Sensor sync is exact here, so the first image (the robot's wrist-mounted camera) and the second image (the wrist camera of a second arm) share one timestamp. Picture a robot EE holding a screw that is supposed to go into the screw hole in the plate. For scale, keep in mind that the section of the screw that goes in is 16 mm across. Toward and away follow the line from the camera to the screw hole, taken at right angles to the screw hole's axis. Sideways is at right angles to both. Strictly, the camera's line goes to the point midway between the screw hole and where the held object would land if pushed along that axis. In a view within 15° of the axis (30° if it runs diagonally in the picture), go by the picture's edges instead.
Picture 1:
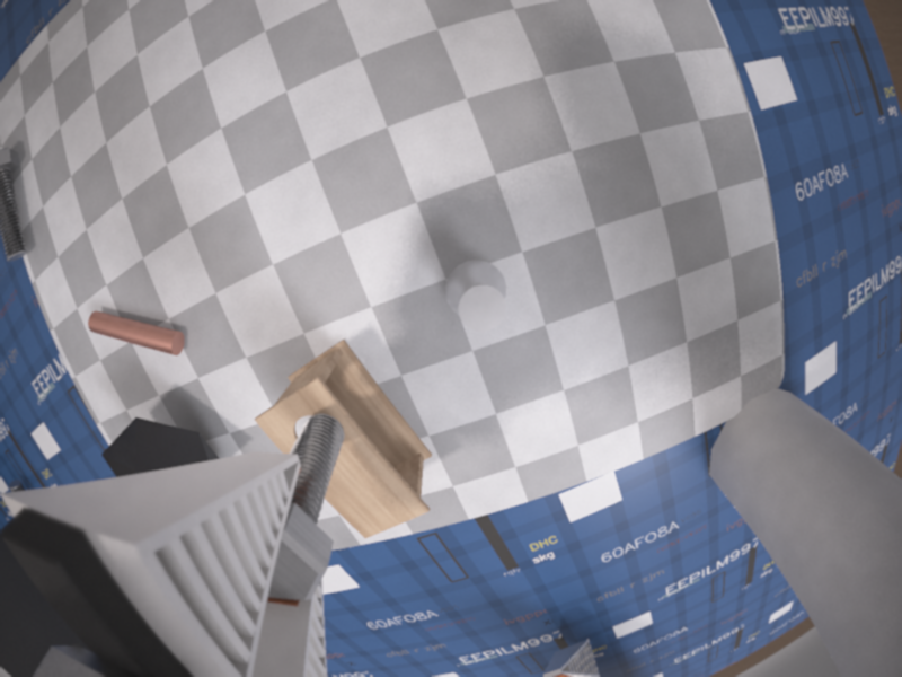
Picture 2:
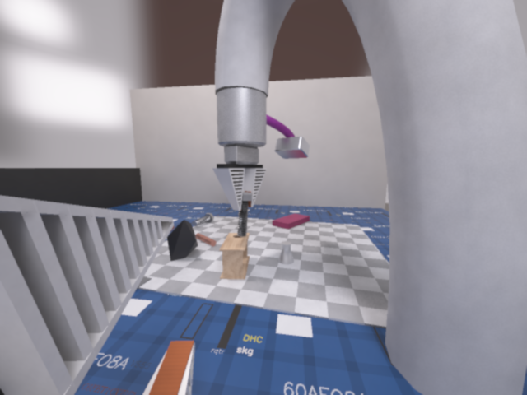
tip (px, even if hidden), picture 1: x=324, y=431
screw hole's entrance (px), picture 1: x=314, y=434
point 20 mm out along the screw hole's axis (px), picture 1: x=299, y=465
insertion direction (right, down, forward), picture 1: [-0.02, -0.32, 0.95]
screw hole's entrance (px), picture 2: x=238, y=236
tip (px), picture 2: x=241, y=235
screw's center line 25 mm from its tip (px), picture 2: x=242, y=220
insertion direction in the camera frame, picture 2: [0.00, 0.99, 0.14]
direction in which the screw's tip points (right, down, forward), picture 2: [-0.07, 0.99, 0.13]
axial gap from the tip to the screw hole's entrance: 1.6 mm
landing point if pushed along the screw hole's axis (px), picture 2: x=241, y=236
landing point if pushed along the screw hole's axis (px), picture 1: x=325, y=429
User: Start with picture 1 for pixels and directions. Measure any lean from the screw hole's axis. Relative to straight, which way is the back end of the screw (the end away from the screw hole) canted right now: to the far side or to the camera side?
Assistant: Camera side
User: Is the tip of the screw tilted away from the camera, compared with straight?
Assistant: Yes
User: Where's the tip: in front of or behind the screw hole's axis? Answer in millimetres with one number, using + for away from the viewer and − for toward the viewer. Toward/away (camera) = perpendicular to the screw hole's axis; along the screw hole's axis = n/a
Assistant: -5.0
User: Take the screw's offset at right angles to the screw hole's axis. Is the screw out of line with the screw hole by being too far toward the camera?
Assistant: Yes
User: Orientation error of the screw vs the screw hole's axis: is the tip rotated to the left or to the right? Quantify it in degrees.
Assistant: 1 degree left
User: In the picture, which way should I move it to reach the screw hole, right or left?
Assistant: left
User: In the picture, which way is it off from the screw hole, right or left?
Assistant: right
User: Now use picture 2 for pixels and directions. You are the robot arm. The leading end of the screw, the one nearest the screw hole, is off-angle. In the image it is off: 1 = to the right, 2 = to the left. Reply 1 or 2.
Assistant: 2
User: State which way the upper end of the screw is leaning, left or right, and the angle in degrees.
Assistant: Right, 4 degrees
